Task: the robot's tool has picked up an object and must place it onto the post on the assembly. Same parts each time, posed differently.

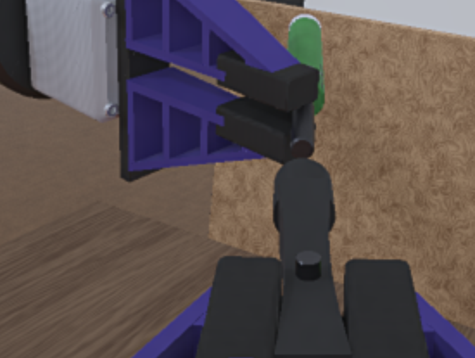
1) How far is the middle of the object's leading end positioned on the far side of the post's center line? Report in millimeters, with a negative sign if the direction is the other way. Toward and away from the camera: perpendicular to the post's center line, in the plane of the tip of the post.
-5.1
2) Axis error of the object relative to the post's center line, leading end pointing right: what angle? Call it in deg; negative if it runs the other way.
-2
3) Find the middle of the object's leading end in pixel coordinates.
[302, 184]
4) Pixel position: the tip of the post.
[302, 149]
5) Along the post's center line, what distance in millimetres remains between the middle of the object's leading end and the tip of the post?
29.7 mm

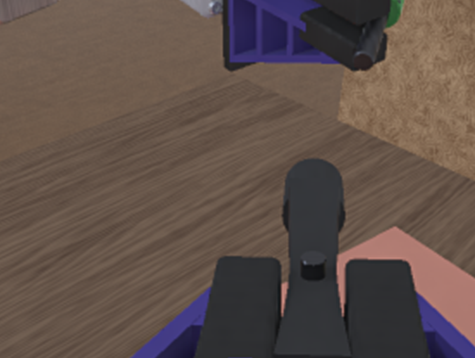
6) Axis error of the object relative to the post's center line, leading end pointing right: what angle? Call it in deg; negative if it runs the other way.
-9
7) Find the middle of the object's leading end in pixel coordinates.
[313, 184]
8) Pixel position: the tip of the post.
[363, 61]
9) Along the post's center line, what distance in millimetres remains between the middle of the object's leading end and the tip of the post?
58.3 mm
